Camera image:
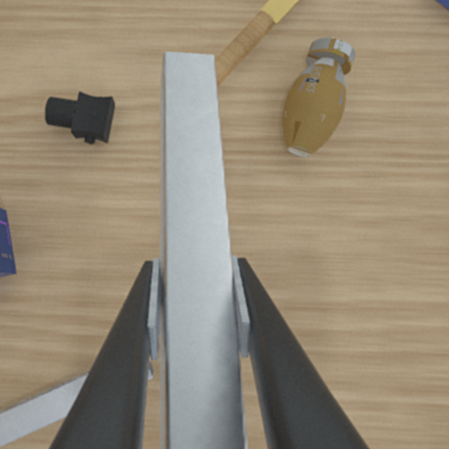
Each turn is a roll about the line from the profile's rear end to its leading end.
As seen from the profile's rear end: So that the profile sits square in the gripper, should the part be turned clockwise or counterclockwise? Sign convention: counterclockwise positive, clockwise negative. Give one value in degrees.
+8
